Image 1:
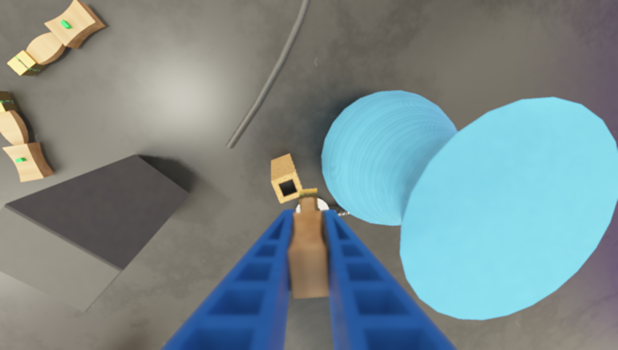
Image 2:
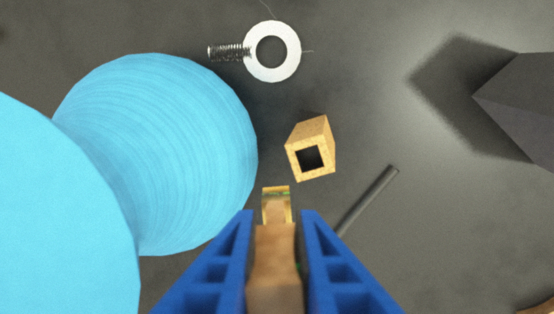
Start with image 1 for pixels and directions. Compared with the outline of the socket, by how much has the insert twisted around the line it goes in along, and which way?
Clockwise, 14°.
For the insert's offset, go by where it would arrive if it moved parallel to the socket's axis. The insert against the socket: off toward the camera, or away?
toward the camera
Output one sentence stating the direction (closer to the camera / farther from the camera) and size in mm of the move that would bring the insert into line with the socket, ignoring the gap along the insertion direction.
Move it 2.9 mm farther from the camera.
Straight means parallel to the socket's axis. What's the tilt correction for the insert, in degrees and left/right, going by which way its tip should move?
8° left
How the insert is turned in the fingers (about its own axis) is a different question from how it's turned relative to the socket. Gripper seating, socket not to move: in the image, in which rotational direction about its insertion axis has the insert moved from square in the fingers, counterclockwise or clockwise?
Counterclockwise
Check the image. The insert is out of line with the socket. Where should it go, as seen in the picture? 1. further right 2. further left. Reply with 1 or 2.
2
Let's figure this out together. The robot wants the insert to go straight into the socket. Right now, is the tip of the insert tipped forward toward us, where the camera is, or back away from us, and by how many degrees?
Back away from us, 3 degrees.
